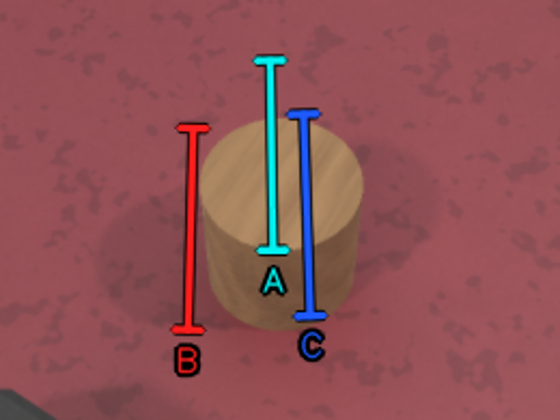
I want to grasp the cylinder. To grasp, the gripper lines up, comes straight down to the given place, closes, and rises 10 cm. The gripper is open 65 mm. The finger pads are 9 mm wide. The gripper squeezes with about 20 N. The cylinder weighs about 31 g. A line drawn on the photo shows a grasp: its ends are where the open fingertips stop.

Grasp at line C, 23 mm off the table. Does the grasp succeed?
Yes
